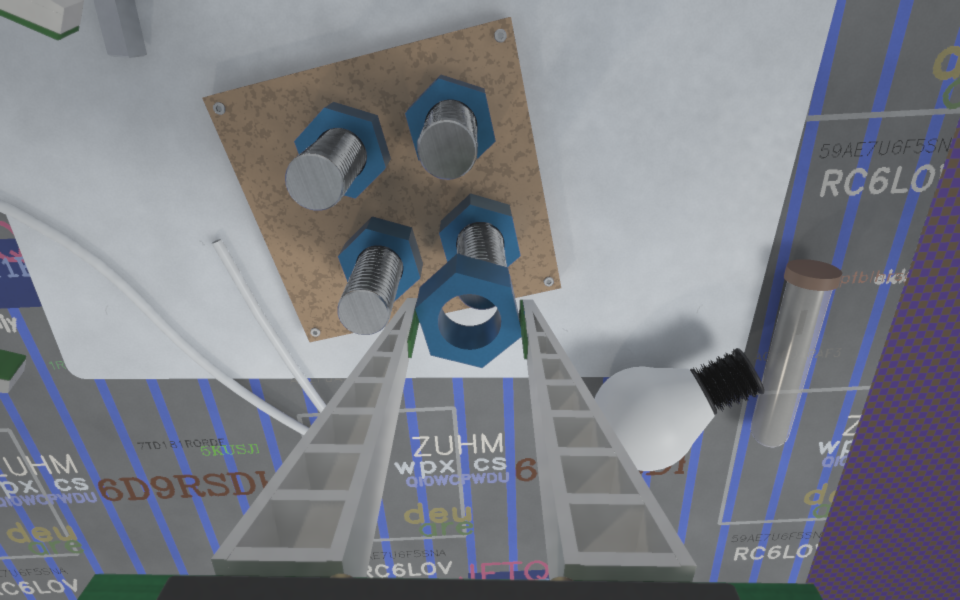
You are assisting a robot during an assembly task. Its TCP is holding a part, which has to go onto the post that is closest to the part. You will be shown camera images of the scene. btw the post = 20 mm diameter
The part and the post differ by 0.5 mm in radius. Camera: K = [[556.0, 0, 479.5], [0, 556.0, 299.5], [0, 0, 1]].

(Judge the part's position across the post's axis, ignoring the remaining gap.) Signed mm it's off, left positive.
4.7 mm
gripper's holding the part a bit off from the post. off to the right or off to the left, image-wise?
to the left
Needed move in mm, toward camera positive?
2.3 mm
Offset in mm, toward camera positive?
-2.3 mm
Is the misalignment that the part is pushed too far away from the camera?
Yes
